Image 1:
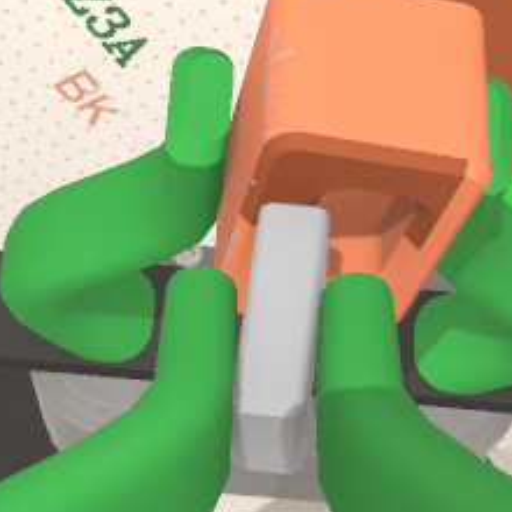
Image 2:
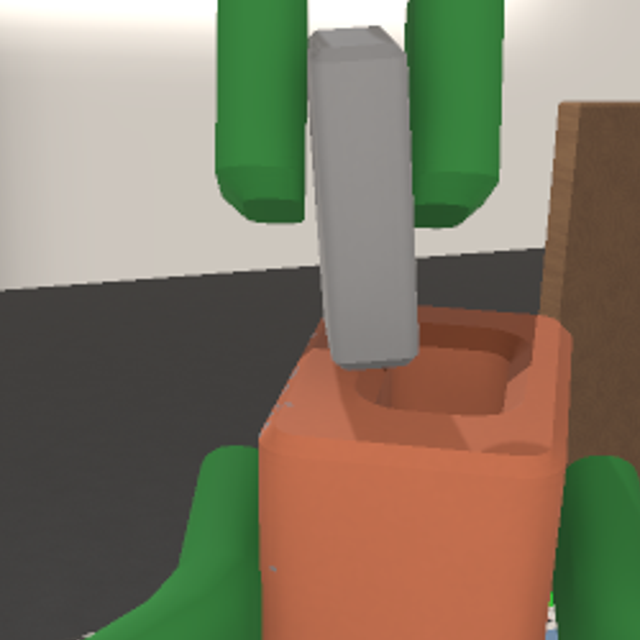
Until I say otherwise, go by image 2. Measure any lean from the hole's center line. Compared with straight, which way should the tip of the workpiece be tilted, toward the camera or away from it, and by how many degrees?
Away from the camera, 1.8°

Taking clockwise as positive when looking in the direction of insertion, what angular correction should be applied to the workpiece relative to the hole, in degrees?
13.2°

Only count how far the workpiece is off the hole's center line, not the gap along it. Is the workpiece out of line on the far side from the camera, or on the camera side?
On the far side from the camera, 1.9 mm.

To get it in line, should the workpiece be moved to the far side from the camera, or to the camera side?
To the camera side, 1.9 mm.

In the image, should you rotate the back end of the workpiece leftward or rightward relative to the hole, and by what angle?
Rightward, 5.3°

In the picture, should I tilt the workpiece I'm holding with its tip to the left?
Yes

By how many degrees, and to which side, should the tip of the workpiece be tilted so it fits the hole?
5.3° to the left

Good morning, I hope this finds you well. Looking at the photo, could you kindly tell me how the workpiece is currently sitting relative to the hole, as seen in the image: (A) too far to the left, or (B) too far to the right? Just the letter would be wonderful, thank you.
A

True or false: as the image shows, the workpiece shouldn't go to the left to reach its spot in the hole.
True

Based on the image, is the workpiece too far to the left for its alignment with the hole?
Yes
